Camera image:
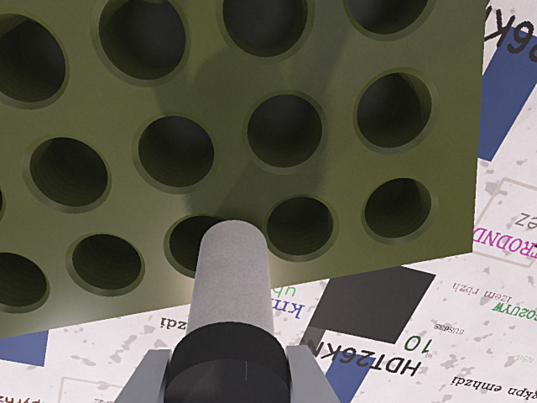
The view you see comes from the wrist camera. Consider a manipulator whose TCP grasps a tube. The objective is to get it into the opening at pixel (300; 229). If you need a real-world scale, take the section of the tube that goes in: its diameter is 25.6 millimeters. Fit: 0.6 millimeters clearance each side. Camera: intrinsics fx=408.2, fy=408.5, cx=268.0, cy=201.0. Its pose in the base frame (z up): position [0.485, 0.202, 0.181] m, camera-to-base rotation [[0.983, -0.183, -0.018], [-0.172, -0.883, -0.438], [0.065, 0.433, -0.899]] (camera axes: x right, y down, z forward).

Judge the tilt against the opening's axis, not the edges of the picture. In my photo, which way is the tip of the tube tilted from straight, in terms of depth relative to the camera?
Toward the camera
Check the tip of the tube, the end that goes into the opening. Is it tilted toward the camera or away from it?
Toward the camera
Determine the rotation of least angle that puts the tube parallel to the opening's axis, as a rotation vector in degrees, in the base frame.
[-2, 1, 0]
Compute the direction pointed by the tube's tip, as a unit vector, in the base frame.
[0.02, 0.04, -1.00]
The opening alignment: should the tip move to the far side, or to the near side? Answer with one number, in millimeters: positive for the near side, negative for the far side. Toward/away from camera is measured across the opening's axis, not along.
2.2
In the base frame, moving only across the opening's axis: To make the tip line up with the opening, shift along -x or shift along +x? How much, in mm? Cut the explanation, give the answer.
+x, 26.8 mm
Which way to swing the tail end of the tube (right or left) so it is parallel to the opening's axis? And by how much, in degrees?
Right, 1 degree
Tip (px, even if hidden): [234, 247]
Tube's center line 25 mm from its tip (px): [232, 289]
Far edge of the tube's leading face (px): [238, 270]
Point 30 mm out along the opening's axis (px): [313, 275]
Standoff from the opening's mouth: 3.4 mm
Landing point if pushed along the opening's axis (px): [234, 242]
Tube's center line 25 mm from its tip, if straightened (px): [233, 287]
